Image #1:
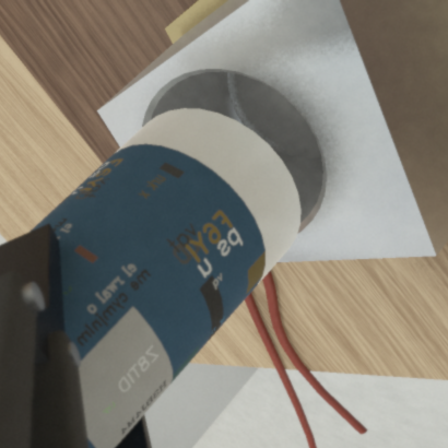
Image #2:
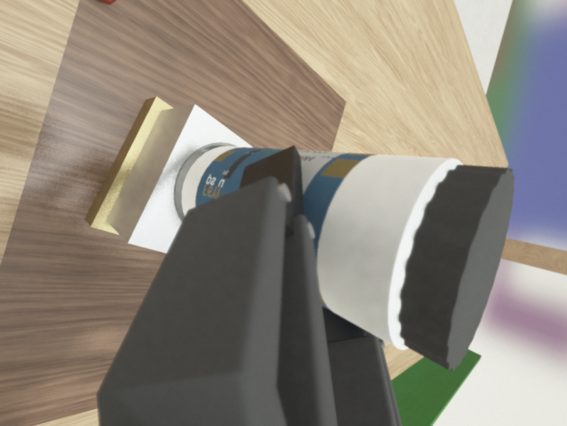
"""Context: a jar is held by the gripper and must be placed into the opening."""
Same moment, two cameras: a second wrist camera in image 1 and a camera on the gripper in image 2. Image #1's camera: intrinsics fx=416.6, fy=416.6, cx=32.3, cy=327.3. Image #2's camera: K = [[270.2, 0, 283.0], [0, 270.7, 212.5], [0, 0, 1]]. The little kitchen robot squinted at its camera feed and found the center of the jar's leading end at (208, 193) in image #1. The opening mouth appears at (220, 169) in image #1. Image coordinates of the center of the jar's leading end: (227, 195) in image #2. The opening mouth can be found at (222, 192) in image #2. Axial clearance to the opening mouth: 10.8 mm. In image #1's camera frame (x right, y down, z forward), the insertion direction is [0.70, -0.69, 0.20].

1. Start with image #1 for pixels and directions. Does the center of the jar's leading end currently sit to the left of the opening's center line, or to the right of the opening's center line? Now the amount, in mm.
Right, 3.0 mm
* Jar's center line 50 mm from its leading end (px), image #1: (114, 289)
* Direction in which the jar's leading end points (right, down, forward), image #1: [0.70, -0.69, 0.20]
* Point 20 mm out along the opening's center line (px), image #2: (238, 197)
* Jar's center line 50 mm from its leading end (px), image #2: (276, 209)
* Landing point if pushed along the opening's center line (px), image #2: (219, 193)
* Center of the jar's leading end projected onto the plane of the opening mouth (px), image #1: (226, 174)
